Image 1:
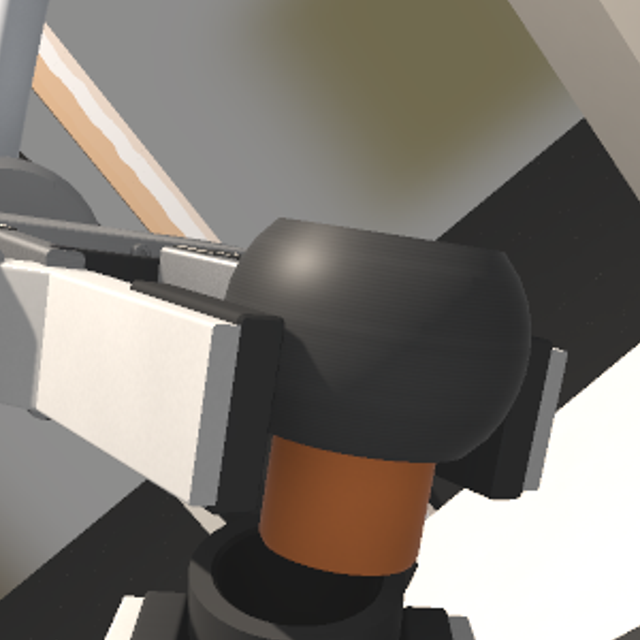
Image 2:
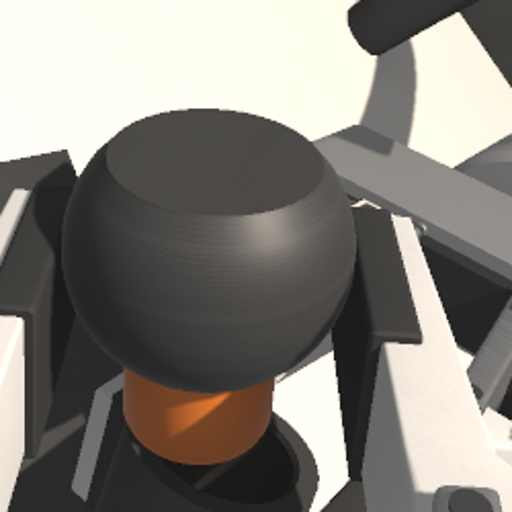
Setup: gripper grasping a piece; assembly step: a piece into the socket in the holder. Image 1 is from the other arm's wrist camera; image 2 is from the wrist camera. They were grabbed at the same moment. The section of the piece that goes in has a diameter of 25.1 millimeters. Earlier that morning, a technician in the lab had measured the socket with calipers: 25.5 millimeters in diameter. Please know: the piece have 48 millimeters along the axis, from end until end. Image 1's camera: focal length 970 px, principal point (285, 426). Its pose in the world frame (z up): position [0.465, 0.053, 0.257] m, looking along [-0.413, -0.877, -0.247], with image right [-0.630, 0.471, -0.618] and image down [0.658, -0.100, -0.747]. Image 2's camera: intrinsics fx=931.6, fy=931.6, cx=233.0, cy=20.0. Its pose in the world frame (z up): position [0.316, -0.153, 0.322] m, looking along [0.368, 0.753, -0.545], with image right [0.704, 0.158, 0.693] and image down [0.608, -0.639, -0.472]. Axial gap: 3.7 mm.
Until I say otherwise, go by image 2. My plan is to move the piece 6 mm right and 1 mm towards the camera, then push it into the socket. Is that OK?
Not yet. Swing the piece's tail end 12 deg right and 13 deg away from the camera, pivoting on its tip. Then make that move, and guide it straight in.
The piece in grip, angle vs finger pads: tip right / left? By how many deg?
0 deg
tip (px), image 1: (337, 546)
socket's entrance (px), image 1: (297, 570)
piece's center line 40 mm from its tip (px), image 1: (380, 291)
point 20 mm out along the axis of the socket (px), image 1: (303, 459)
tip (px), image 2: (197, 408)
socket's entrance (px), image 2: (223, 444)
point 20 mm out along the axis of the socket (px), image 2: (261, 340)
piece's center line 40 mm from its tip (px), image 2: (212, 204)
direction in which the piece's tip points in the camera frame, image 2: [-0.07, 0.93, 0.35]
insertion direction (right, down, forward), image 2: [-0.31, 0.93, 0.17]
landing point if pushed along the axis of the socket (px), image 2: (190, 427)
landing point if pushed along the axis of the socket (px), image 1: (335, 565)
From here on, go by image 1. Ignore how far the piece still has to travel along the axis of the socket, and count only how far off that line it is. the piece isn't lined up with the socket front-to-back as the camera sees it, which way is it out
back, away from the camera
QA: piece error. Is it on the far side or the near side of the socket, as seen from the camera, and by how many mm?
Far side, 2 mm
